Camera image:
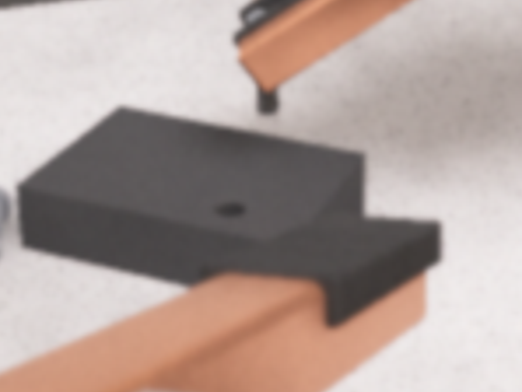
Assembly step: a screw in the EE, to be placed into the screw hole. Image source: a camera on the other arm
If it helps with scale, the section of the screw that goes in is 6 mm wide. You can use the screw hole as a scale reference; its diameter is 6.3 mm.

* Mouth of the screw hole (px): [230, 208]
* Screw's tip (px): [267, 110]
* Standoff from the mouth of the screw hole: 9.1 mm
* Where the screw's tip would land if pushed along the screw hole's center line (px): [268, 142]

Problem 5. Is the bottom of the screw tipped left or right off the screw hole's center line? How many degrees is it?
Can't tell exactly from this view: probably between 28 degrees left and 8 degrees right. A closer look or another angle would help.

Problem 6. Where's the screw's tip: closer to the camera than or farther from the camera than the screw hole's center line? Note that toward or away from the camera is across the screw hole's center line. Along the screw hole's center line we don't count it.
Farther

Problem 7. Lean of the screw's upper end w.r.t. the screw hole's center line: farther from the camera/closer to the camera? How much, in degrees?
Hard to tell from this view: probably between 24 degrees closer and 12 degrees farther. I'd look again from closer, or from another side.
